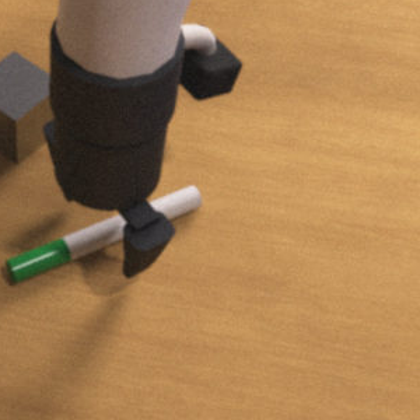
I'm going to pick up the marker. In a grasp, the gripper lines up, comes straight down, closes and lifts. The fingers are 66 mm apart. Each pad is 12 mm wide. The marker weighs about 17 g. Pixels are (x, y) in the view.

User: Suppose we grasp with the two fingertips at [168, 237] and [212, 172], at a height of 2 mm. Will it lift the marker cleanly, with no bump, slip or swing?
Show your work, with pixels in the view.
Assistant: Way in: clear.
The fingers overlap it by 14 mm from their tips.
They meet a corner or a slope.
That's too steep for friction to hold.
Answer: No
